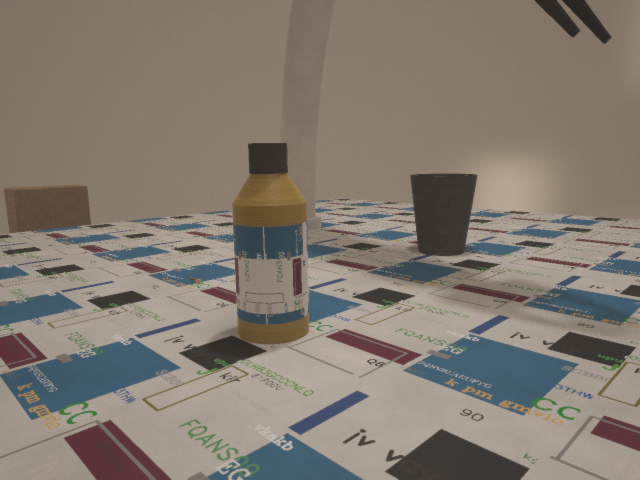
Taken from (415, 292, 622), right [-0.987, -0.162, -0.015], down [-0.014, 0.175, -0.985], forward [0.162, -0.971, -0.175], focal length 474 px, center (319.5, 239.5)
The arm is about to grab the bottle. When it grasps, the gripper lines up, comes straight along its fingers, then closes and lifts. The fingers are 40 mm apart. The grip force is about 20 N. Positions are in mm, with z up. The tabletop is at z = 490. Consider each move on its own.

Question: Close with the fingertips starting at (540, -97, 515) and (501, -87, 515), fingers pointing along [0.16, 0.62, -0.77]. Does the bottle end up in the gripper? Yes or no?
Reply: No

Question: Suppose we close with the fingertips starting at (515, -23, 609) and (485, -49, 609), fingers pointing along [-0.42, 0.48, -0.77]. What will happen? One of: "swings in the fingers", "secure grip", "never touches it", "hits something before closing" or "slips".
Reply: secure grip

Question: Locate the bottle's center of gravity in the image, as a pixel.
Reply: (271, 255)

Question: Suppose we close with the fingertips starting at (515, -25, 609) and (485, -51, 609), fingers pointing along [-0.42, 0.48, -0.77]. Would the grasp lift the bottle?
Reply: Yes.

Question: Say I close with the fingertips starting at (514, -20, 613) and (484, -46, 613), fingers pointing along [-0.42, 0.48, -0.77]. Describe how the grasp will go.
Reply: It's held firmly, and lifts cleanly.
